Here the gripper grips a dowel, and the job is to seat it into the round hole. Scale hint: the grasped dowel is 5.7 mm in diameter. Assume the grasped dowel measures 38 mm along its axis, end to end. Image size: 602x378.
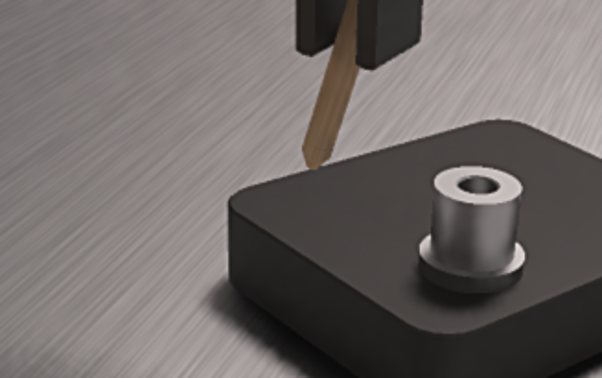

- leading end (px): x=311, y=166
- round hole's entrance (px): x=478, y=184
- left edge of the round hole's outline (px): x=457, y=183
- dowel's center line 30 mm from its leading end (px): x=355, y=28
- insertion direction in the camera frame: [-0.07, 0.87, 0.49]
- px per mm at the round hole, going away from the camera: 2.2
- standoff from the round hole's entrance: 1 mm
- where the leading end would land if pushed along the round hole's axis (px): x=311, y=172
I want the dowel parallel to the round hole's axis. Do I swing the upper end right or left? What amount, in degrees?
left, 15 degrees
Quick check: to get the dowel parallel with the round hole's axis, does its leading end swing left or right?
right
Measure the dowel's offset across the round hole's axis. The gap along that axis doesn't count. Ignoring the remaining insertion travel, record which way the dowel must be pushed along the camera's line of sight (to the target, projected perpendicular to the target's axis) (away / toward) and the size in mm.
Toward, 1 mm
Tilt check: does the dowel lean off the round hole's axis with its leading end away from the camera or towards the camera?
away
